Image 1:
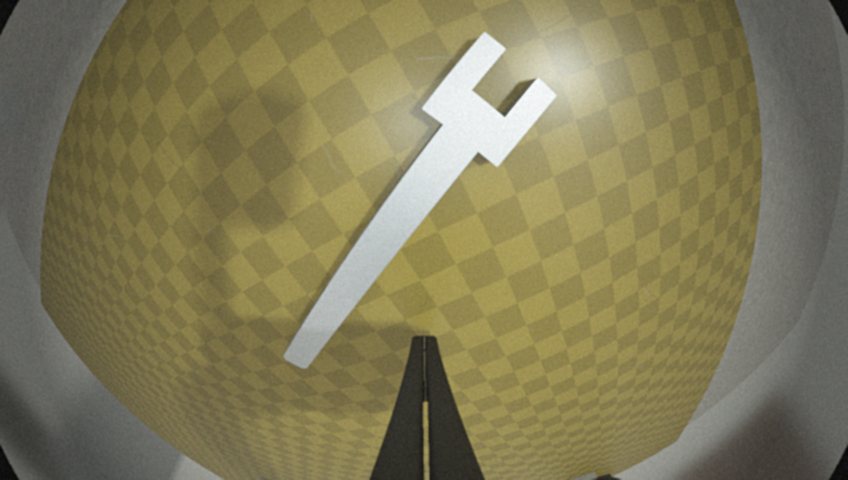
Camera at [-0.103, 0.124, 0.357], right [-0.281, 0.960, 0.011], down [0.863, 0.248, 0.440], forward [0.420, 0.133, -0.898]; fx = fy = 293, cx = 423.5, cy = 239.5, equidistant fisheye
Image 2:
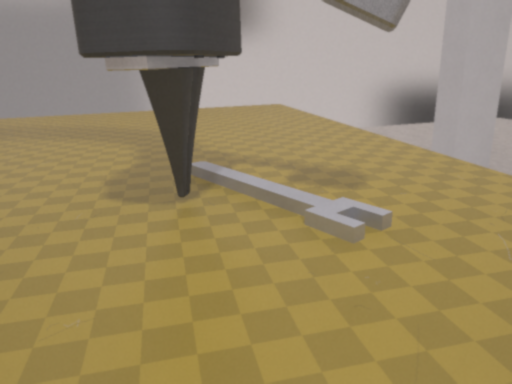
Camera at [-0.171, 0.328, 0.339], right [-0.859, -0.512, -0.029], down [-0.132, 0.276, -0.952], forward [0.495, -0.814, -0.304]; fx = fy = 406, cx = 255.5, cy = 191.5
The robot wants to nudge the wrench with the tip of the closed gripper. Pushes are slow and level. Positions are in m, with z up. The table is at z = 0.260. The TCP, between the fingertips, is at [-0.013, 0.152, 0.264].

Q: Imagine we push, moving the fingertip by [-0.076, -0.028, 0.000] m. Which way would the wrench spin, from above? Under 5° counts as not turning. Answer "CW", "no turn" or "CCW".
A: CCW
